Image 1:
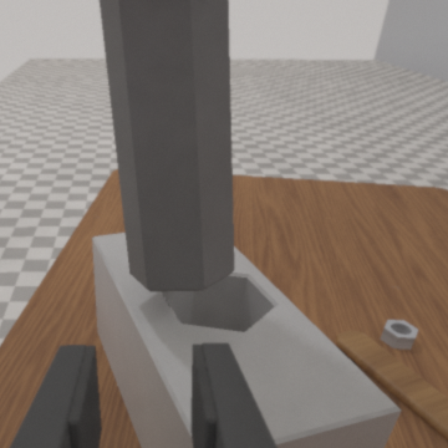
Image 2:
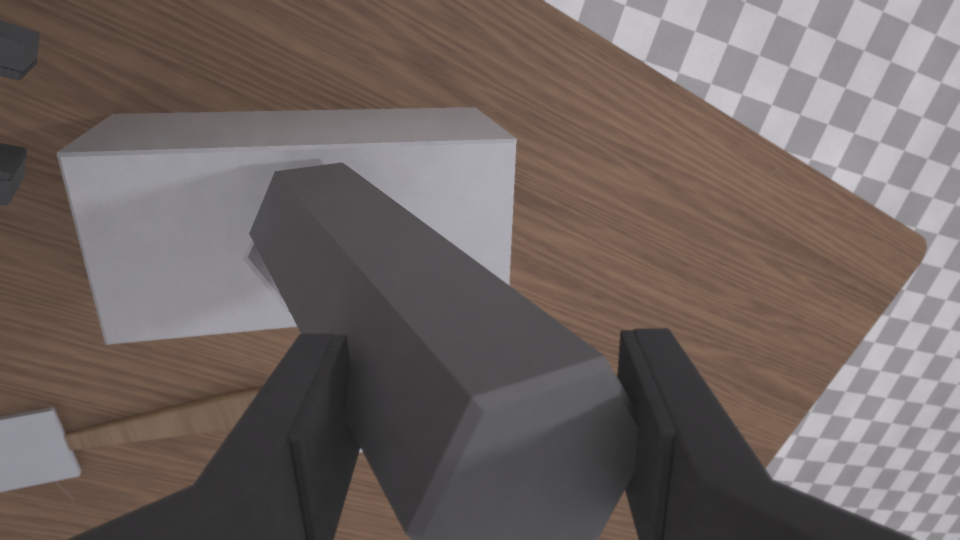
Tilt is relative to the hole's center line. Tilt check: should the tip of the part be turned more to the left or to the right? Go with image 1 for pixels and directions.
left
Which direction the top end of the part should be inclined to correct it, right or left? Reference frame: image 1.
It should be inclined to the right.
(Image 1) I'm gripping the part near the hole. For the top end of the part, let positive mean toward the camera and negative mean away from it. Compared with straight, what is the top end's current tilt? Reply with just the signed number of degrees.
-11
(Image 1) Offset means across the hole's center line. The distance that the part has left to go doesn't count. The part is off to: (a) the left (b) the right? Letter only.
a
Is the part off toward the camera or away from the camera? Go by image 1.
toward the camera
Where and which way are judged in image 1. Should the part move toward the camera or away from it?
away
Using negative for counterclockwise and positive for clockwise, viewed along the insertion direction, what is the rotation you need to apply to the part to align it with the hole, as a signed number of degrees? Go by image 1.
+2°
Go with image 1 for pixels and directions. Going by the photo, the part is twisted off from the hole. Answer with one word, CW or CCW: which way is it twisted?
CCW
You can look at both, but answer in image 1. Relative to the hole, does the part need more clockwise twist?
Yes.
